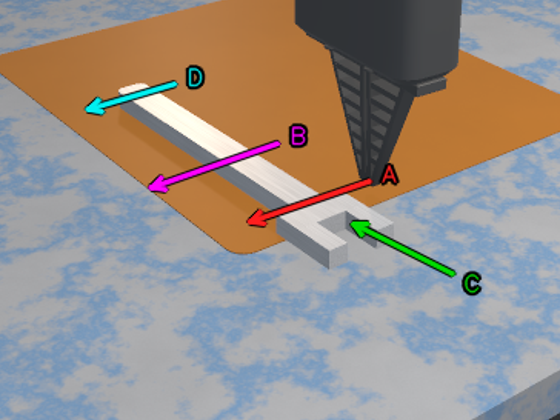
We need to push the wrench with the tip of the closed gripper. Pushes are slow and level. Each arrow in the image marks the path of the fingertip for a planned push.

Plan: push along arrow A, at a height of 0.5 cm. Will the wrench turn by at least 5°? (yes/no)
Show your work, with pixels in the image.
The push goes from (369, 181) to (250, 221).
In the image, it goes mostly left.
The center of mass is at (242, 168).
The push's line passes below the center of mass.
Pushing left, below the center of mass, turns it clockwise.
Answer: yes
